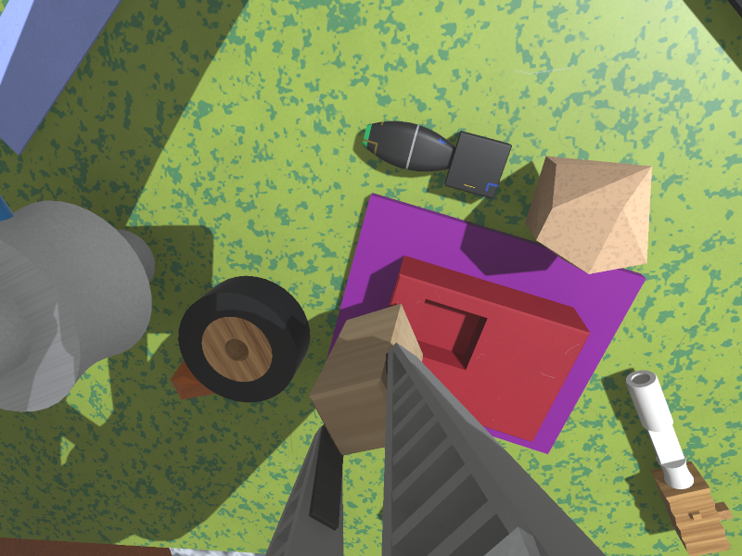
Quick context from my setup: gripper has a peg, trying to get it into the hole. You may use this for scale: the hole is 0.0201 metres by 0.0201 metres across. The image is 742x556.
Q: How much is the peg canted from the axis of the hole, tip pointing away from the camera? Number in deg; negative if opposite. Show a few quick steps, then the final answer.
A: If it were straight, the peg would be seen about 29° from end-on
It's seen about 31° from end-on
Its back end leans 31 - 29 = 2° farther from the camera, so its tip points closer to the camera
Answer: -2
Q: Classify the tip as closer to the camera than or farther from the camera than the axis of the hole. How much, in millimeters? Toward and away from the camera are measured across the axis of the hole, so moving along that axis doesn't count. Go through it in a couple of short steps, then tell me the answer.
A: Tip at [385, 336], hole at [446, 335]
Gap along the axis ≈ 1.2 mm
Pushed straight in, it lands at [385, 334]
Its miss has a component of 7.4 px farther from the camera
Scale that way ≈ 2.74 px/mm
Offset = 7.4 / 2.74 = 2.7 mm
Answer: farther, 2.7 mm
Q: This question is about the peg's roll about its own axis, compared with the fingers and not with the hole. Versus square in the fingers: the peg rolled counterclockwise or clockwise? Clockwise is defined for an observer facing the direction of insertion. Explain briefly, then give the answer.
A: Across its tip, its midline runs from [361, 342] to [410, 328]
Square in the fingers, that would run from [369, 352] to [401, 318]
So it's rolled about 30° clockwise
Answer: clockwise
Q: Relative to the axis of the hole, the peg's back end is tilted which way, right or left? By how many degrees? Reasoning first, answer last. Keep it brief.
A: Tip at [385, 336]
30 mm back along its center line: [367, 392]
If it were straight, that would be at [370, 389]
The difference has a component of 2.7 px left
At about 3.79 px/mm, that's 2.7 / 3.79 = 0.7 mm
Its back end leans asin(0.7 / 30) = 1° that way, so its tip points right
Answer: left, 1°
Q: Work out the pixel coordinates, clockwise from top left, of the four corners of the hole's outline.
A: [425, 298], [487, 318], [465, 370], [407, 351]
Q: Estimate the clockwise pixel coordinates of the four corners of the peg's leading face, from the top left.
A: [350, 320], [399, 305], [419, 351], [371, 364]
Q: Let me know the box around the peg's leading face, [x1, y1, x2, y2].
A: [350, 305, 419, 364]
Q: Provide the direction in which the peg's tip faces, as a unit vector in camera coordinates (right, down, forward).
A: [0.18, -0.38, 0.91]
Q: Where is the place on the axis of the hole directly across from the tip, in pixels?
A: [446, 337]
